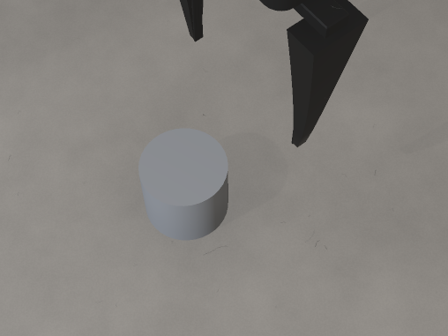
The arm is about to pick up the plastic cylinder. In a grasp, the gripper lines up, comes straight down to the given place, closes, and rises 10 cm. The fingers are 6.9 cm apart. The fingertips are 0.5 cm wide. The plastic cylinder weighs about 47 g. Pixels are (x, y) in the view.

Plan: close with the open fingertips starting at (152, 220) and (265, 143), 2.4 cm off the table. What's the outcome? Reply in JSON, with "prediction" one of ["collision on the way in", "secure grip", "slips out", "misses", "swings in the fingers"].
{"prediction": "secure grip"}
